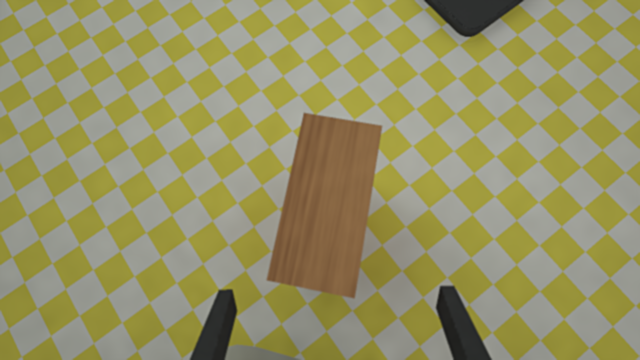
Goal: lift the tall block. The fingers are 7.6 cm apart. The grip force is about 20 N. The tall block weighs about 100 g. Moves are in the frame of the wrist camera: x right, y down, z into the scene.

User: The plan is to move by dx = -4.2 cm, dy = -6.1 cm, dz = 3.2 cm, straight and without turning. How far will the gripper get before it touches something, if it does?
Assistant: About 4.6 cm

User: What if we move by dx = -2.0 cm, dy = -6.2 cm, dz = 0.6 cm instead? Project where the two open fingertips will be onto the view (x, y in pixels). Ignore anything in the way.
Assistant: (188, 137) and (382, 132)

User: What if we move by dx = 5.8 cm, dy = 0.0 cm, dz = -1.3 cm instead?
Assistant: (396, 314) and (624, 310)
